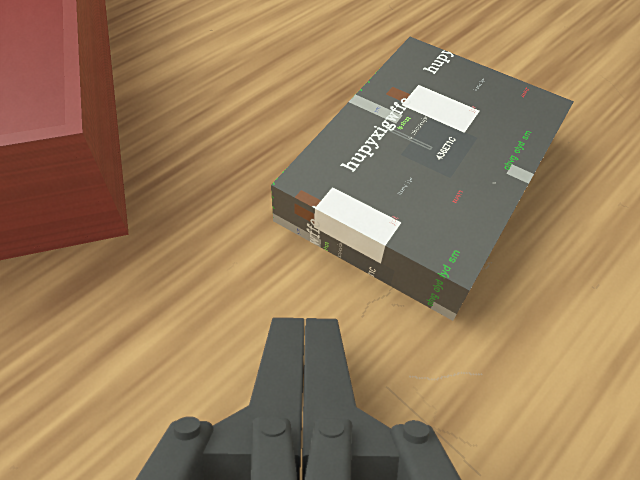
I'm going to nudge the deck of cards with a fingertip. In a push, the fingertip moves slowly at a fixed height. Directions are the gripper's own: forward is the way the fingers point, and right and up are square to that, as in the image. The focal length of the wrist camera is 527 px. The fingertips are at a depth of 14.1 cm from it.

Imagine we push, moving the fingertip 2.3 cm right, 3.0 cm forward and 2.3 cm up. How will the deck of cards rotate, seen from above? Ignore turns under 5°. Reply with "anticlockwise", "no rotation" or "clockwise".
no rotation

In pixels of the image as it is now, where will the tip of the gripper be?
(383, 225)

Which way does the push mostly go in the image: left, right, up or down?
up

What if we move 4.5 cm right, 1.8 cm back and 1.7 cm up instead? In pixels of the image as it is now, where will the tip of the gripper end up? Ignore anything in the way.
(503, 316)
